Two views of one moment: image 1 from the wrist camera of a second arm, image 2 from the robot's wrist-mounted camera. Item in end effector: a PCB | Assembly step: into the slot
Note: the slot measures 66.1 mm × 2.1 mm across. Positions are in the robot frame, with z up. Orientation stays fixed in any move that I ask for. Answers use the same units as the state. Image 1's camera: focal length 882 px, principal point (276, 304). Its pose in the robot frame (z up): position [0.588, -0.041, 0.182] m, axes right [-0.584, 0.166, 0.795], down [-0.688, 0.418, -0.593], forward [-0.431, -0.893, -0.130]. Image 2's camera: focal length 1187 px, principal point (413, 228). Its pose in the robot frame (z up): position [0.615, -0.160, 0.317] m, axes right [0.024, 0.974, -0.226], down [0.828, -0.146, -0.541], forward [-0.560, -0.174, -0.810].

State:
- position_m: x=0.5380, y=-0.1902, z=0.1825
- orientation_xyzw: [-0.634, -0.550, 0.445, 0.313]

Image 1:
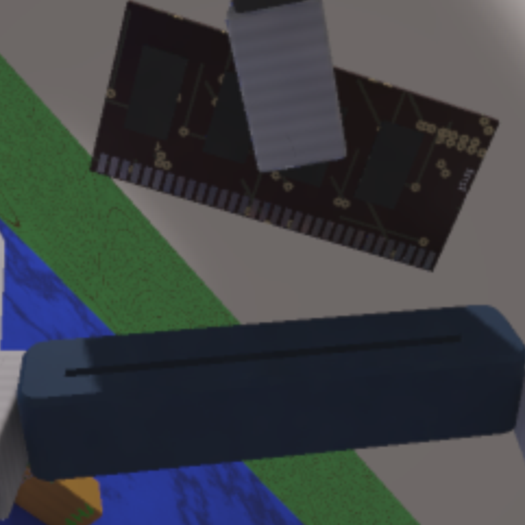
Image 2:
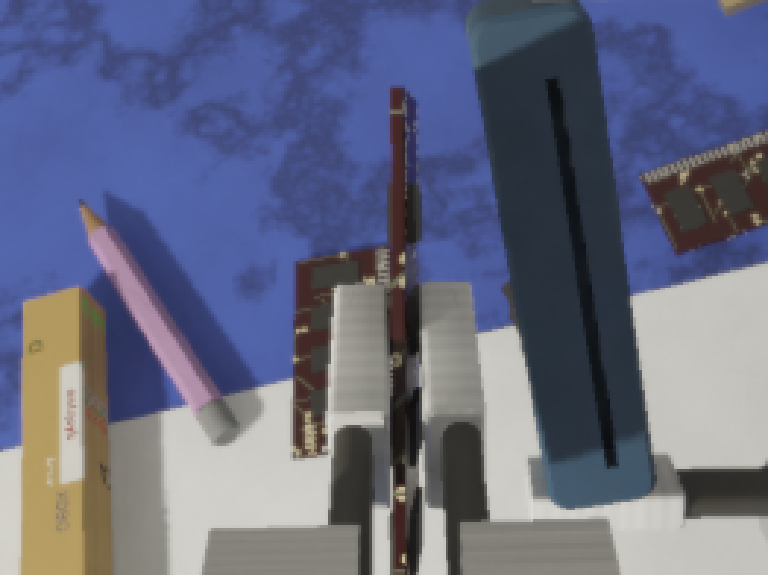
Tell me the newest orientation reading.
[-0.634, -0.550, 0.445, 0.313]
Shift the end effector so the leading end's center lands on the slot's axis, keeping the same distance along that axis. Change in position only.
x=-0.0002, y=0.0260, z=-0.0043
